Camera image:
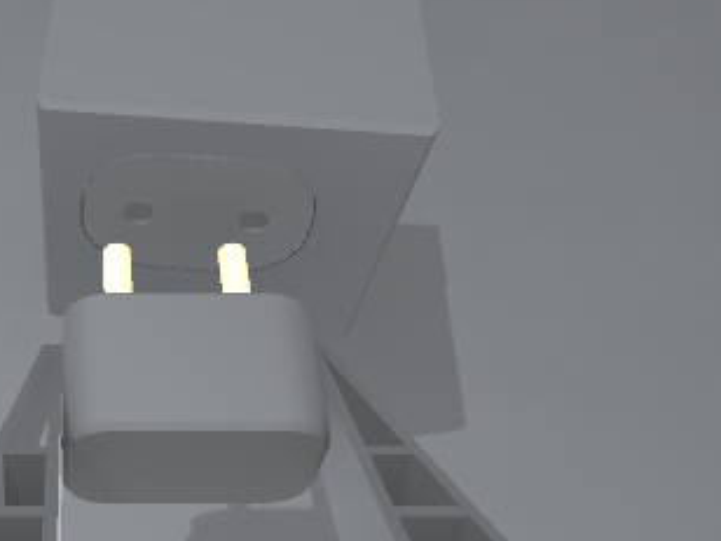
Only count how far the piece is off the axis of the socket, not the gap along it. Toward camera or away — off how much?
2 mm away from the camera.
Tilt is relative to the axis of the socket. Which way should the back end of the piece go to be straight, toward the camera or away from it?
Away from the camera, by 3°.
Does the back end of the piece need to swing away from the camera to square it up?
Yes
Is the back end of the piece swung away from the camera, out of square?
No
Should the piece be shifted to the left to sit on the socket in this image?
No
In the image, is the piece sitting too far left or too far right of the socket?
Left
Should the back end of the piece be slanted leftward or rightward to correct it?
It should be slanted leftward.
